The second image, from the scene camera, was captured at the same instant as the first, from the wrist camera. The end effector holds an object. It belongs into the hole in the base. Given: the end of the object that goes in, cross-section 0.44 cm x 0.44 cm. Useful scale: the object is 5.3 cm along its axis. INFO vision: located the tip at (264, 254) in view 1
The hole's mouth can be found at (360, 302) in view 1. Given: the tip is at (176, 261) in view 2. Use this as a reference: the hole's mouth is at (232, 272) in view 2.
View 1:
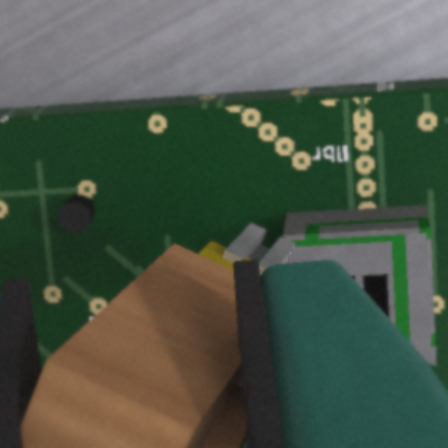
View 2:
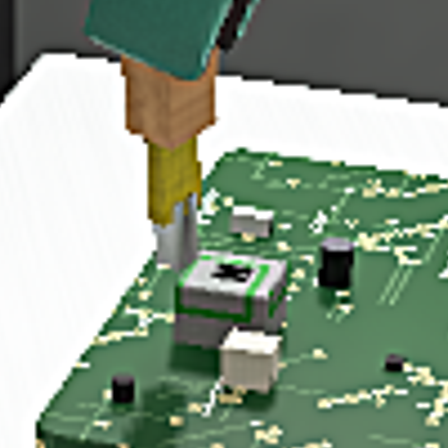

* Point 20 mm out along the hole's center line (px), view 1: (360, 375)
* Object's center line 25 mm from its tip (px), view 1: (200, 330)
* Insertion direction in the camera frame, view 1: [0.14, -0.29, 0.95]
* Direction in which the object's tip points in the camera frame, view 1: [0.28, -0.25, 0.93]
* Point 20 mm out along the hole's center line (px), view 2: (240, 143)
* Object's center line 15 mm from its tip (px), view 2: (173, 169)
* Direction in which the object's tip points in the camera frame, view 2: [0.09, 0.85, 0.53]
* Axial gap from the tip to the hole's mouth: 4.3 mm
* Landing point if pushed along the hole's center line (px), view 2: (175, 288)
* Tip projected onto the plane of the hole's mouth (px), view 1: (267, 242)

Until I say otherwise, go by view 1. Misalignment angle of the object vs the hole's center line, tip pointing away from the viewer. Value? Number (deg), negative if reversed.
1

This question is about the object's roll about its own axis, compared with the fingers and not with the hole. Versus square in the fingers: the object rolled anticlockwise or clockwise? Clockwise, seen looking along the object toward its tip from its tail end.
Clockwise

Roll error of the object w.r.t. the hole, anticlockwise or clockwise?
Clockwise

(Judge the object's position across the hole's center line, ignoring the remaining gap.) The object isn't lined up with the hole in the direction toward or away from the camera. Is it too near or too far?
Too near

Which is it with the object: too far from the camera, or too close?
Too close to the camera, 5.0 mm.

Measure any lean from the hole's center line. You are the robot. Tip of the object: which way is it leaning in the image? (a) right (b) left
a

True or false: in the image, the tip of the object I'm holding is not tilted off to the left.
True

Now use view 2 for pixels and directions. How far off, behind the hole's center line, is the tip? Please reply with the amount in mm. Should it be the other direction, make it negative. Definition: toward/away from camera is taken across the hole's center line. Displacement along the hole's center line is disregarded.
-6.4

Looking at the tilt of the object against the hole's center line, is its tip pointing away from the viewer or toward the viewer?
Away

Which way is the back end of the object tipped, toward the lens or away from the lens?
Toward the lens

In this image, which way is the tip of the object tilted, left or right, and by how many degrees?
Right, 4 degrees
